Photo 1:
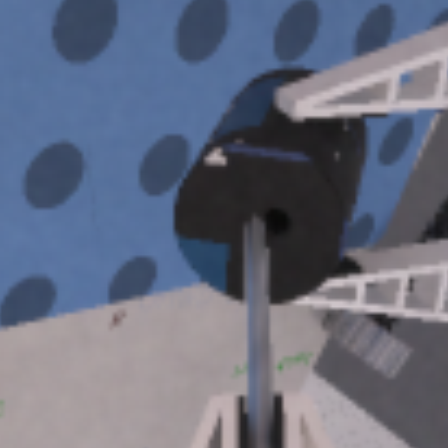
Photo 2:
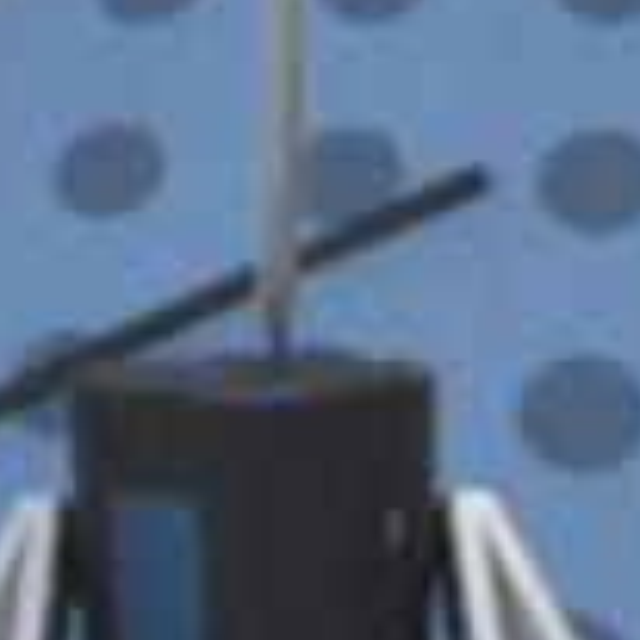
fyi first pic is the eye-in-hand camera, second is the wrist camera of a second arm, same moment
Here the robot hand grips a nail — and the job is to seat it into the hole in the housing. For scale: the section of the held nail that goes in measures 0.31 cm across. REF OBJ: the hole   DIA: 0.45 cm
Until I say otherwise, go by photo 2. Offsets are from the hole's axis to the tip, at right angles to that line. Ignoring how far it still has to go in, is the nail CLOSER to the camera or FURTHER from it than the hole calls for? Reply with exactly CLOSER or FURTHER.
FURTHER

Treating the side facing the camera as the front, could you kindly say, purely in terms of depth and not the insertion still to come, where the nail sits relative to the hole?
Behind it

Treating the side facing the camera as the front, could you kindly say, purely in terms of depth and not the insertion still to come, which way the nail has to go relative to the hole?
Toward the front

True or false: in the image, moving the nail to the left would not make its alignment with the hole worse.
True

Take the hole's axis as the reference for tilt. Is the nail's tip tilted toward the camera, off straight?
No.

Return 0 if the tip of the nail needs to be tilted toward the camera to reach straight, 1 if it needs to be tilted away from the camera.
0

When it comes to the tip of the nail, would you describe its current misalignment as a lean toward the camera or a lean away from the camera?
Away
